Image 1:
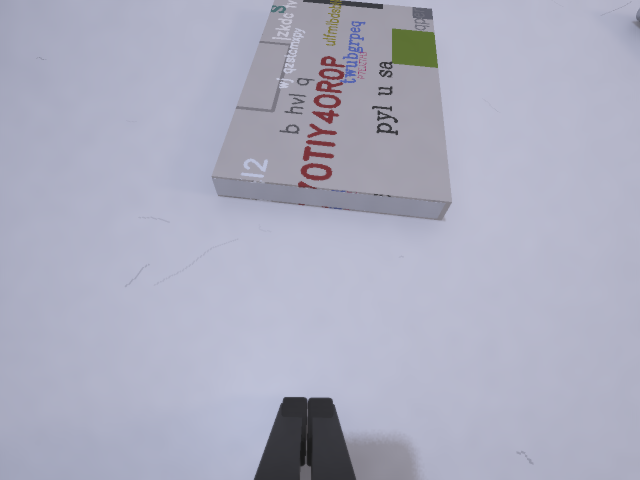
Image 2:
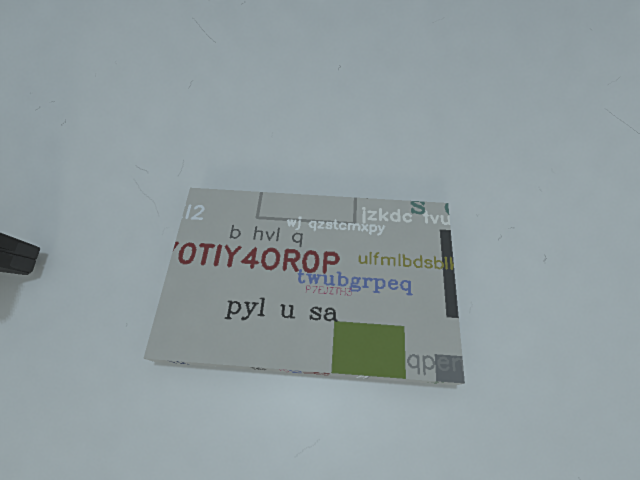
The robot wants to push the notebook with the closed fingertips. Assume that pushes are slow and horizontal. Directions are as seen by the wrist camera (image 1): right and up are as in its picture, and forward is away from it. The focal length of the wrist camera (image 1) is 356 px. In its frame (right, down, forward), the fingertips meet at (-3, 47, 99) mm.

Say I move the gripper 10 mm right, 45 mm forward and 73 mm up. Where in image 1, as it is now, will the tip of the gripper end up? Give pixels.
(336, 175)

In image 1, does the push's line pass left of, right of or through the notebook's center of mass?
Through it

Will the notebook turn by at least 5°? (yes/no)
no

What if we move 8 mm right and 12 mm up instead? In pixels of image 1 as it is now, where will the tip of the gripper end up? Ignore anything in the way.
(338, 363)
